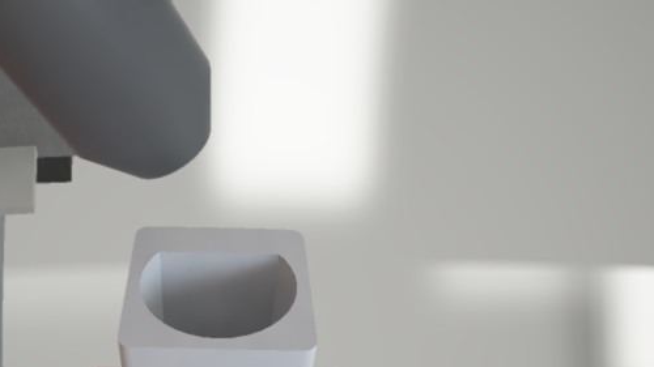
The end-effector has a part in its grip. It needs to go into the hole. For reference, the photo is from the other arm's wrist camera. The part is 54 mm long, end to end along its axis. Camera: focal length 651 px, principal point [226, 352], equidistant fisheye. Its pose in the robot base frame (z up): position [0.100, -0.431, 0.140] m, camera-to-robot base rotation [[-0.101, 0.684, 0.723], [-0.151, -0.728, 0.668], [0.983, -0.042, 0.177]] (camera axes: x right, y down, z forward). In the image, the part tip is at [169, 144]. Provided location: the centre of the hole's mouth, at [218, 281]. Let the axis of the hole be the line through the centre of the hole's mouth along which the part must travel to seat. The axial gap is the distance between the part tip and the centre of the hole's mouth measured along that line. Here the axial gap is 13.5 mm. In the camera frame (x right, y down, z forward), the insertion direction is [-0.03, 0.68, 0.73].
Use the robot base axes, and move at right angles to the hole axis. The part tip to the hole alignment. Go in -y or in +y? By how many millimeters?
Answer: 7.5 mm -y

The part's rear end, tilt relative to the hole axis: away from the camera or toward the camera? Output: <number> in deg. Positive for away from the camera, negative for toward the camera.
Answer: -10

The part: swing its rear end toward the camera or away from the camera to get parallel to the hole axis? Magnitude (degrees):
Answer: 10° away

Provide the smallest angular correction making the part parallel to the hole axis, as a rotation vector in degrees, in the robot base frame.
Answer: [0, 29, -6]

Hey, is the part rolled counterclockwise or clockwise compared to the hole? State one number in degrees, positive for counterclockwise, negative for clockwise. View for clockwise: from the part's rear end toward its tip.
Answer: 0

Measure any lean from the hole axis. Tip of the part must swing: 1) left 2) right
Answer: 1

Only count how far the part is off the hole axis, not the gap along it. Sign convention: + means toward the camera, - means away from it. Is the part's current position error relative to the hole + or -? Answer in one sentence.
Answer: The error is -.

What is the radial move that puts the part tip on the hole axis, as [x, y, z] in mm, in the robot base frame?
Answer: [-0.3, -7.5, 4.4]
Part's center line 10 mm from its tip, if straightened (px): [167, 57]
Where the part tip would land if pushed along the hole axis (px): [172, 244]
